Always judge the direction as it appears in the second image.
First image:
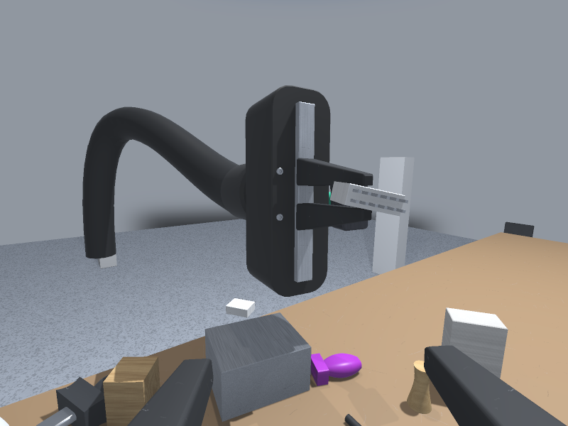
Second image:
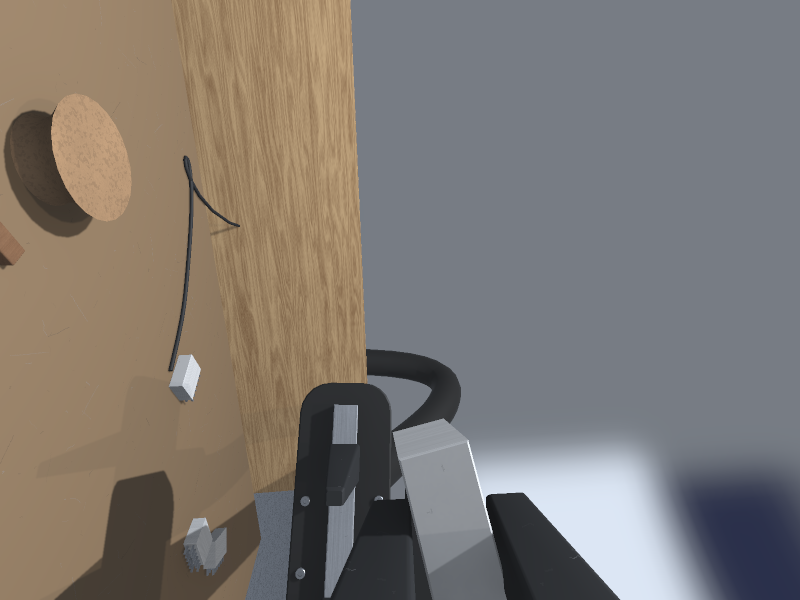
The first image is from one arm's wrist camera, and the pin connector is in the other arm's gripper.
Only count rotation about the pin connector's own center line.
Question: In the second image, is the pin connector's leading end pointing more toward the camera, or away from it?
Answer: Away
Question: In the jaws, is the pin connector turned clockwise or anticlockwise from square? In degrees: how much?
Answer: Anticlockwise, 11°
